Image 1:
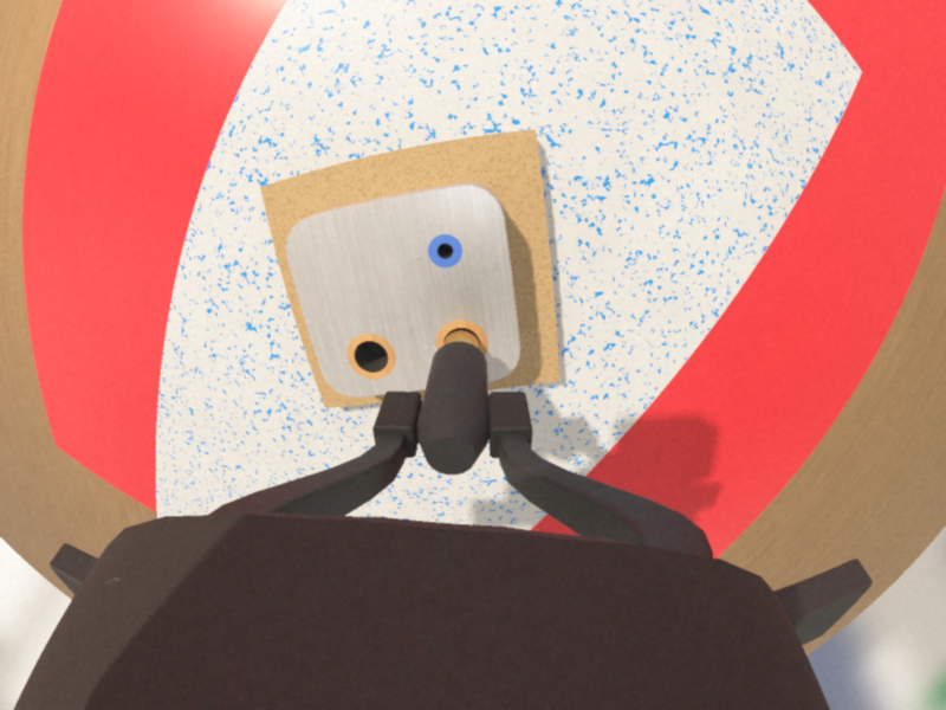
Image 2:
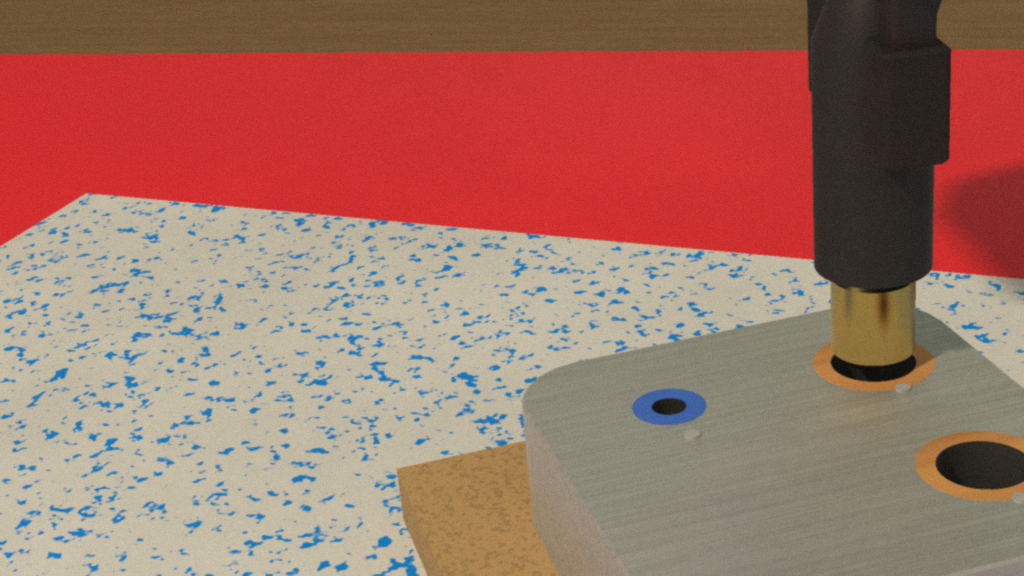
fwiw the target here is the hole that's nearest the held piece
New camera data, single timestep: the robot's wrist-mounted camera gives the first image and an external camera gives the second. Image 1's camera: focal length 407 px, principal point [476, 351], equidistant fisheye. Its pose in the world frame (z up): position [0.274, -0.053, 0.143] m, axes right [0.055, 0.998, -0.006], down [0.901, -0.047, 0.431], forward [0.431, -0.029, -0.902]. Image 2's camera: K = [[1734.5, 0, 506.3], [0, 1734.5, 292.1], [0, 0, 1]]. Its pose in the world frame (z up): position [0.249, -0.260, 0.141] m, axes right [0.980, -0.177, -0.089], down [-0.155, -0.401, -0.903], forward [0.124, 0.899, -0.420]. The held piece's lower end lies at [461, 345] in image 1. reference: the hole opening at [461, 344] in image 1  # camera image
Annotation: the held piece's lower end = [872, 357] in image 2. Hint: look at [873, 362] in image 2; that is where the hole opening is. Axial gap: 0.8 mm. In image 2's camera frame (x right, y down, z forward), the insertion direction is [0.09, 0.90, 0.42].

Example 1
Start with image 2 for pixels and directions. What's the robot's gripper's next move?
It's lined up and straight, so push it straight in.
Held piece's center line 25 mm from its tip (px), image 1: [457, 387]
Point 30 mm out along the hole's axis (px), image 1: [457, 396]
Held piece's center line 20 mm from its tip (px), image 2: [872, 222]
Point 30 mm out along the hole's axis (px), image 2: [873, 156]
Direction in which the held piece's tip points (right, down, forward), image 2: [0.09, 0.90, 0.42]
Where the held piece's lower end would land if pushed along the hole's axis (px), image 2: [872, 362]
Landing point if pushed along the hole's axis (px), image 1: [461, 344]
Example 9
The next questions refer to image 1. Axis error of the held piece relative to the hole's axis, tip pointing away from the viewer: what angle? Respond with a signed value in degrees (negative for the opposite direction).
0
